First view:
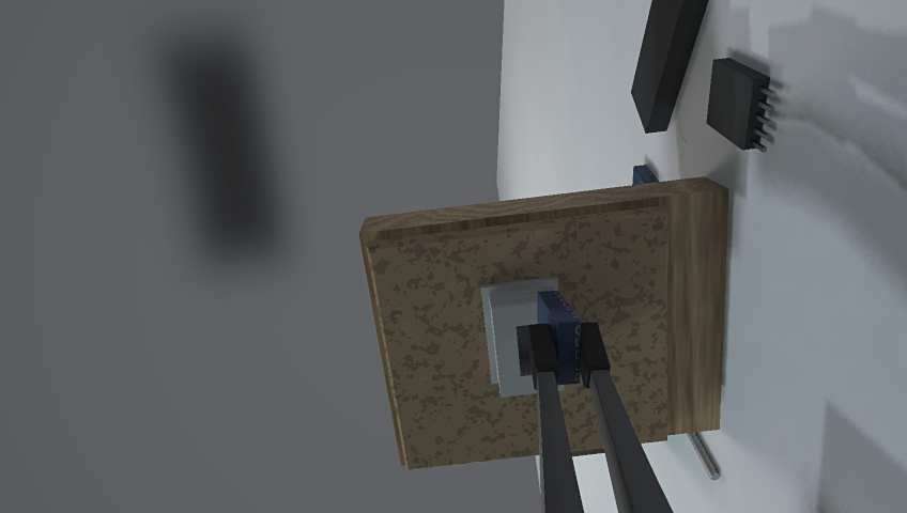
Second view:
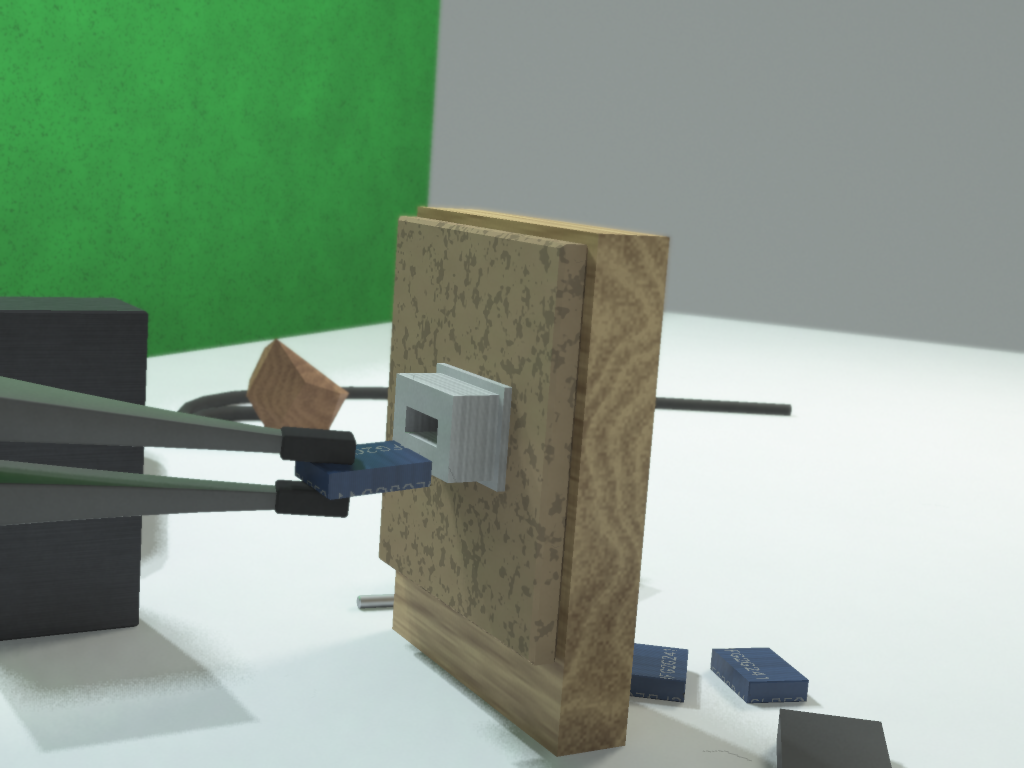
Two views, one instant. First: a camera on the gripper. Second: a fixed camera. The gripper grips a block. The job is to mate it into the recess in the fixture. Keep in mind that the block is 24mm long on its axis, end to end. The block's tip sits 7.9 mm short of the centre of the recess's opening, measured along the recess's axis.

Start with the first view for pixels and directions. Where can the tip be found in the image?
x=547, y=318

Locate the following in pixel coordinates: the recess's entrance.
x=528, y=350

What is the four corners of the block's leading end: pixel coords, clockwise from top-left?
x=537, y=291, x=557, y=290, x=557, y=345, x=537, y=346

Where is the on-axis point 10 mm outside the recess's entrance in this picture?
x=534, y=368

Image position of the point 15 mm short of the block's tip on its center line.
x=560, y=339

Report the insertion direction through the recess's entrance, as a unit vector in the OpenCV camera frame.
[-0.02, -0.34, 0.94]

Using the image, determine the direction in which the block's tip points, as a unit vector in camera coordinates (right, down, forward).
[-0.05, -0.24, 0.97]

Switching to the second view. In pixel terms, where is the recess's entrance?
x=421, y=426

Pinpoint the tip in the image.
x=412, y=462

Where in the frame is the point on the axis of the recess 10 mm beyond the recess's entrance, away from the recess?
x=379, y=427

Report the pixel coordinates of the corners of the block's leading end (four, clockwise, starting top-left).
x=395, y=440, x=433, y=461, x=431, y=486, x=393, y=464

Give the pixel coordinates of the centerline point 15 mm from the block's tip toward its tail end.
x=349, y=470

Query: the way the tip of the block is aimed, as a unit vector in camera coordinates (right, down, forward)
[0.82, -0.07, 0.56]

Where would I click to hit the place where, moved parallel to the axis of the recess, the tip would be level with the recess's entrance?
x=446, y=461

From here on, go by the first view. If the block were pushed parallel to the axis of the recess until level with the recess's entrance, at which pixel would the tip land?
x=542, y=306

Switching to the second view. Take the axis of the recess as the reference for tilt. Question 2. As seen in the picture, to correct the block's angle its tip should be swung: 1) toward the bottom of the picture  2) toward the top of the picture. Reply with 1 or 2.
1

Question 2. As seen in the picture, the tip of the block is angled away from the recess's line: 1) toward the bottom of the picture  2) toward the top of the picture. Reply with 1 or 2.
2

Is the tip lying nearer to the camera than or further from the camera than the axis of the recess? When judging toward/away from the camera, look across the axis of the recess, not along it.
nearer

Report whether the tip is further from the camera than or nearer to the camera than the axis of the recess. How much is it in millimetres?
11.9 mm nearer

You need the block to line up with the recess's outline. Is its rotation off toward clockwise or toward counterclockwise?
It's off toward clockwise.

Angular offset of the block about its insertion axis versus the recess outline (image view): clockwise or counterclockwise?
clockwise

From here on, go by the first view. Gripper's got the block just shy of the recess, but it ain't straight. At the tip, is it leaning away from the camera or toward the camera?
Away

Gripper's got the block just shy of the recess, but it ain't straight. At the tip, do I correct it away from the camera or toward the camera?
Toward

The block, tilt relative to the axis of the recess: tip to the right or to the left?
left

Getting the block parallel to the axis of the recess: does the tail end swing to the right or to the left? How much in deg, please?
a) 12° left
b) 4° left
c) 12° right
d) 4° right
b
